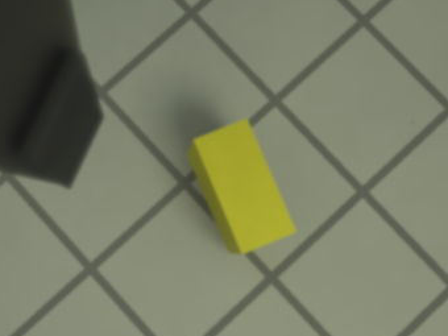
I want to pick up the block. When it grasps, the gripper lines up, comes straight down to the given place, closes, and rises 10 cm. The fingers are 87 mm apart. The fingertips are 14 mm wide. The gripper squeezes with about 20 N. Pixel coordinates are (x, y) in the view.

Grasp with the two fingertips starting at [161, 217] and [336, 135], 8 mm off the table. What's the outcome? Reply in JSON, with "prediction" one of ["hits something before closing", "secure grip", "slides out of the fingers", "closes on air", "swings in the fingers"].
{"prediction": "secure grip"}
